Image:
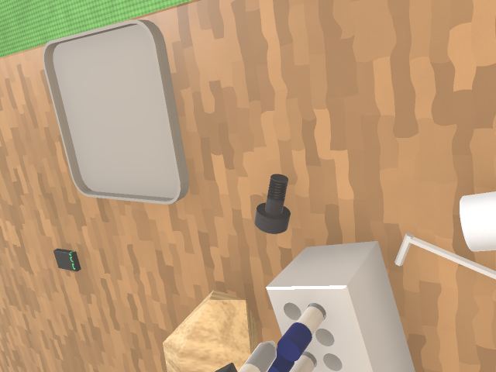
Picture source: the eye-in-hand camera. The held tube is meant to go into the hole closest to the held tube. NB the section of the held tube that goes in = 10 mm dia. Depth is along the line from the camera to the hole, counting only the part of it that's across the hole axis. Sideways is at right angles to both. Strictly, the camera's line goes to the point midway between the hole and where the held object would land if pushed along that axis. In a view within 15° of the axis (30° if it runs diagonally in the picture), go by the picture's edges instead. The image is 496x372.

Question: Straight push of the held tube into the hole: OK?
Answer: No. Tilt the held tube's back end 2° to the left and 16° away from the viewer, pivoting on its tip. Move the held tube 2 mm to the left and 5 mm away from the viewer. Then push it straight in.

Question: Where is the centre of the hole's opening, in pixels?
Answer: [292, 311]

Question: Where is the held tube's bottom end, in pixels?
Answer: [272, 343]

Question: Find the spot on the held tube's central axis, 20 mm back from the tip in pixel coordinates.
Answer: [258, 364]

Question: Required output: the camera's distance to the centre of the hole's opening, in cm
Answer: 24.2 cm

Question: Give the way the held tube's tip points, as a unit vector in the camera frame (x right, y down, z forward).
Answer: [0.38, -0.11, 0.92]

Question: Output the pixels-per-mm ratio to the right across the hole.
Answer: 1.9

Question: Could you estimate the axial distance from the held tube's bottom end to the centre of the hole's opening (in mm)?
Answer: 31 mm

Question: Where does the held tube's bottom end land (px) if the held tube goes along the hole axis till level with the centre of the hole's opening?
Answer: [299, 309]
